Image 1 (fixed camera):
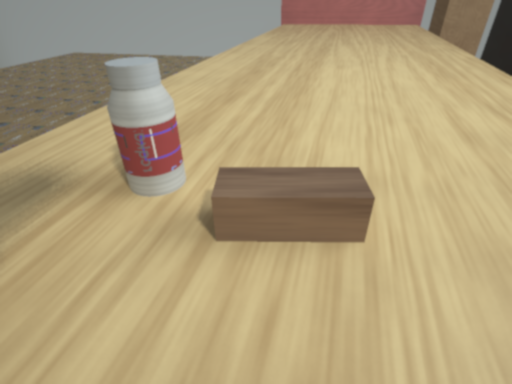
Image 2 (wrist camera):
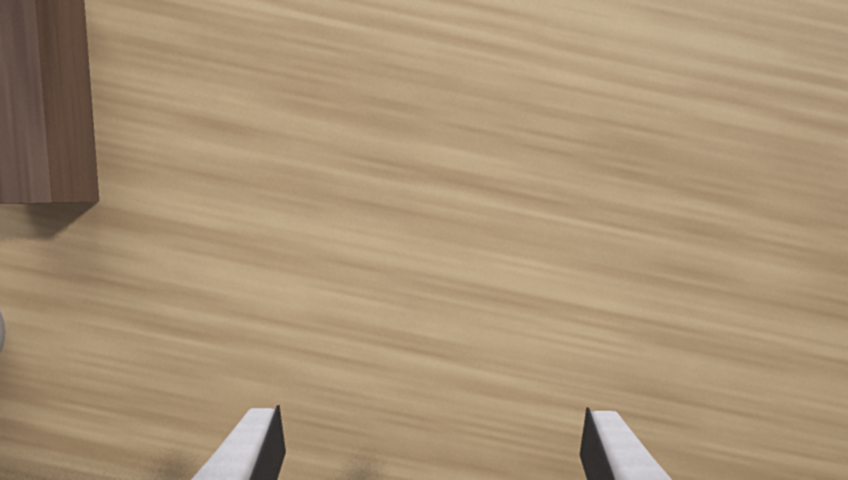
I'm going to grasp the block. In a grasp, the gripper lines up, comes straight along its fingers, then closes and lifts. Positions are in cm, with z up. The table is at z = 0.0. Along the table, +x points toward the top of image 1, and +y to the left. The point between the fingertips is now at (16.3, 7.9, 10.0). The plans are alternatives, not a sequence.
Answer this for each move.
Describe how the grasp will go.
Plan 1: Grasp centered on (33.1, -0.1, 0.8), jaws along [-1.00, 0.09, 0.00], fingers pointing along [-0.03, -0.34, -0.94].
A finger hits the block on the way in.
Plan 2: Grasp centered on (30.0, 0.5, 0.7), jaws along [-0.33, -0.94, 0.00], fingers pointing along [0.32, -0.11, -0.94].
A finger hits the block on the way in.
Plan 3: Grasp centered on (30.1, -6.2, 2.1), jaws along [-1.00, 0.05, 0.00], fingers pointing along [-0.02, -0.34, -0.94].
It's held firmly, and lifts cleanly.
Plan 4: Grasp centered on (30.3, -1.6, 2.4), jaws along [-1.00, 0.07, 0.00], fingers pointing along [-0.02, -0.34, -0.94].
It's held firmly, and lifts cleanly.
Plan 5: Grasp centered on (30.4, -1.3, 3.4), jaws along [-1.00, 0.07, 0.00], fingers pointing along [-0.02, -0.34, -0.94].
The fingers miss it, and close on air.
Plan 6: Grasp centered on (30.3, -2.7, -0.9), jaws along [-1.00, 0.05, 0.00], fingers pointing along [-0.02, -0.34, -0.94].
A finger hits the table on the way in.
